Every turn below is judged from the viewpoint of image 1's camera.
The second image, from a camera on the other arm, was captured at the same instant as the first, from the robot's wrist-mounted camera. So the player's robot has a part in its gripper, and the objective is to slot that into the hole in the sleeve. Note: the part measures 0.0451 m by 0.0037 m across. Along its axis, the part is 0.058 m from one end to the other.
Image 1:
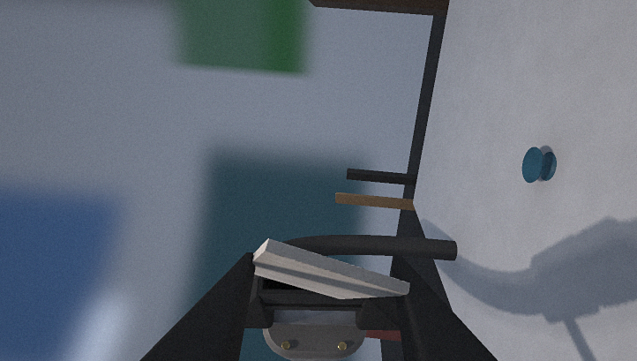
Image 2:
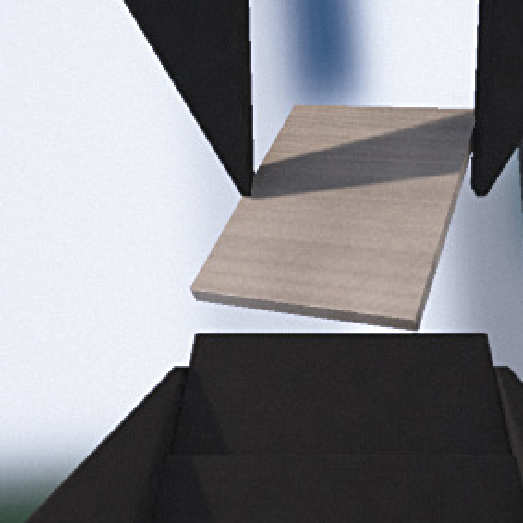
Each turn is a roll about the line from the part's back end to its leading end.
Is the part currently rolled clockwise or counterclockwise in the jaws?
clockwise
